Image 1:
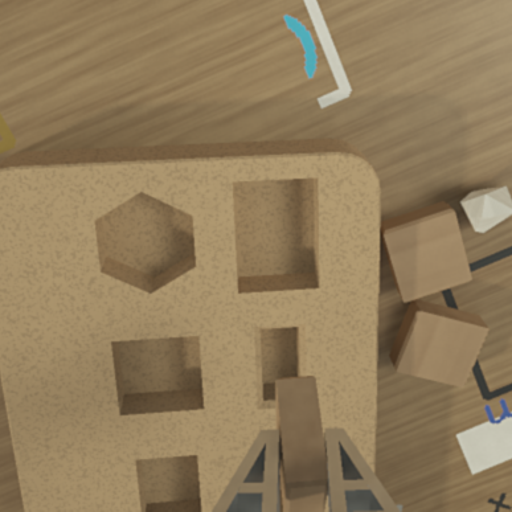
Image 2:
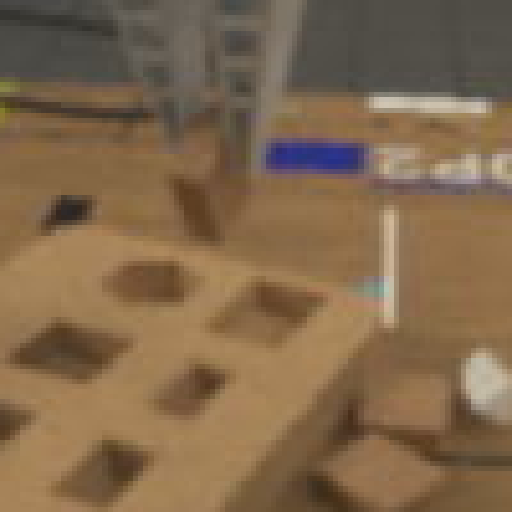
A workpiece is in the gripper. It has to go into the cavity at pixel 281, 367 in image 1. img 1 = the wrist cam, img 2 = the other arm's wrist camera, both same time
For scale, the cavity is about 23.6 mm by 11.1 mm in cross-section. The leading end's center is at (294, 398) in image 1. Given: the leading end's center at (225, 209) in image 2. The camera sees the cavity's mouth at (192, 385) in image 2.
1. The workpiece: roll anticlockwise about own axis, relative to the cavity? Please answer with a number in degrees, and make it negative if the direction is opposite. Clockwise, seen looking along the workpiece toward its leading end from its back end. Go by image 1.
0
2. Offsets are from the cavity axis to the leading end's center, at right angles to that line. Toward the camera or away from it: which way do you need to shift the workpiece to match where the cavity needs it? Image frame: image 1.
Away
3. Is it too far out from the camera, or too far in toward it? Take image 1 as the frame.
Too far in toward the camera, 16 mm.
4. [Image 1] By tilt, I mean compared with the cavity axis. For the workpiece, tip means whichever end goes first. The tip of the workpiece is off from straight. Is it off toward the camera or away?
toward
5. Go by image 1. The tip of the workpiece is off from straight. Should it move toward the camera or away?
away
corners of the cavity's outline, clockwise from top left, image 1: (260, 332), (299, 329), (301, 401), (263, 404)
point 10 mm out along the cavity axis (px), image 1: (284, 387)
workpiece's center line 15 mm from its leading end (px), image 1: (301, 463)
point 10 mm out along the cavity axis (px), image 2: (192, 349)
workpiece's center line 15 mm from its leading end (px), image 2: (211, 168)
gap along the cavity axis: 40 mm
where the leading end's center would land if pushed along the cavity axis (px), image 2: (225, 354)
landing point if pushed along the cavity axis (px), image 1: (280, 316)
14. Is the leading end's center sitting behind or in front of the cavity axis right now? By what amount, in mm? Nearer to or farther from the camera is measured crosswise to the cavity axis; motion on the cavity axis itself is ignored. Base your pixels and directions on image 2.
behind, 14 mm
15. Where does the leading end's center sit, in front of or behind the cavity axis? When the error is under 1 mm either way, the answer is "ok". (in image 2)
behind
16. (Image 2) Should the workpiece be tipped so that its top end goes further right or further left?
right
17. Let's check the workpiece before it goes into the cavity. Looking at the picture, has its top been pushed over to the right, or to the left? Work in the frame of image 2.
Left
